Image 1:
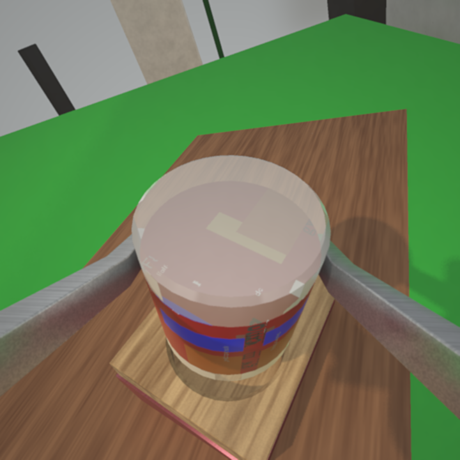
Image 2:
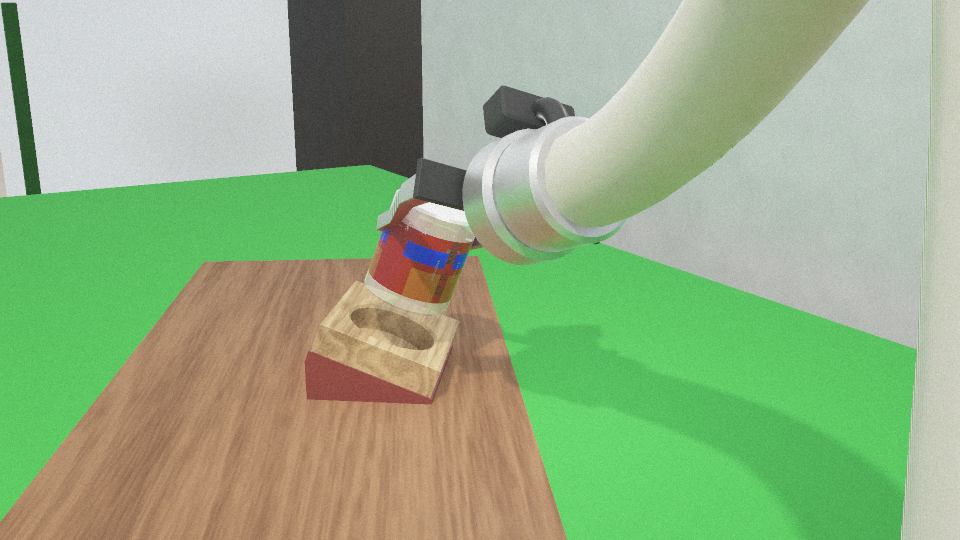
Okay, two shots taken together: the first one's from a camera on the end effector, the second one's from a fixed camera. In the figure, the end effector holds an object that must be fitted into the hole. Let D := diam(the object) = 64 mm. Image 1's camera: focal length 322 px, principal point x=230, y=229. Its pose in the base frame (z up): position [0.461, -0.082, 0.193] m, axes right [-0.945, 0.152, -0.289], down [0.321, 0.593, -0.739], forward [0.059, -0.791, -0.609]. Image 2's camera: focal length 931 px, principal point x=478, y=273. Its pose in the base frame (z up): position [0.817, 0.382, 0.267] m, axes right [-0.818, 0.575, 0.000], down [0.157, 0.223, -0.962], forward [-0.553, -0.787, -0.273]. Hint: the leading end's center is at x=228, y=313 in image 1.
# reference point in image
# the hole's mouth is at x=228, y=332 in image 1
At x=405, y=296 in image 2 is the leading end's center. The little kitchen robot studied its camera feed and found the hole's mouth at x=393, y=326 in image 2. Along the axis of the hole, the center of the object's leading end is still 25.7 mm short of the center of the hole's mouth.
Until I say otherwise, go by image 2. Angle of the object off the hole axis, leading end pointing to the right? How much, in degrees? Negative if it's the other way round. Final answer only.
0
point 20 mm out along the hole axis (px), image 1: x=228, y=317
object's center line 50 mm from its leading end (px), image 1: x=230, y=255
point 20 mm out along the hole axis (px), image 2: x=402, y=302
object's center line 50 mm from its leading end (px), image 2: x=428, y=234
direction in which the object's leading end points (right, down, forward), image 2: [-0.35, 0.89, 0.29]
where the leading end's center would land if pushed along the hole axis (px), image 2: x=393, y=326
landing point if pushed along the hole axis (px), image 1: x=228, y=333
